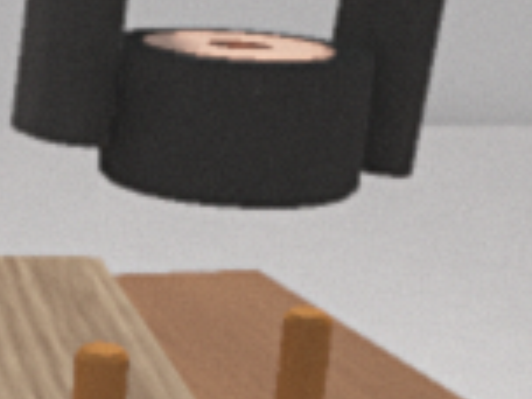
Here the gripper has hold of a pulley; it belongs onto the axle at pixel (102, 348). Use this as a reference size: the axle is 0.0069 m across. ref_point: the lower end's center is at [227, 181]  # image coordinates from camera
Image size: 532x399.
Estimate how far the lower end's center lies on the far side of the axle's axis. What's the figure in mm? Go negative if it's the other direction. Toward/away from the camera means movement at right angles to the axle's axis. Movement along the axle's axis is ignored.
6.0

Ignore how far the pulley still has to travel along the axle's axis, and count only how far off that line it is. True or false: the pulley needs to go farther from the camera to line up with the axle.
False

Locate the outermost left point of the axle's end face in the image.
[82, 346]

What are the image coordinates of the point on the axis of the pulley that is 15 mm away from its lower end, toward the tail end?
[238, 57]

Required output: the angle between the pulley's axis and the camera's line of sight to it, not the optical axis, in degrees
78 degrees

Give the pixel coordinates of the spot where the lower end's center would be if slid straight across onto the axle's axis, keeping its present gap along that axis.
[113, 183]

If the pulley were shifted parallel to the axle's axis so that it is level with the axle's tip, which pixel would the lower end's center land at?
[212, 342]

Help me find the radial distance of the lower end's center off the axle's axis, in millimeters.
15.0 mm
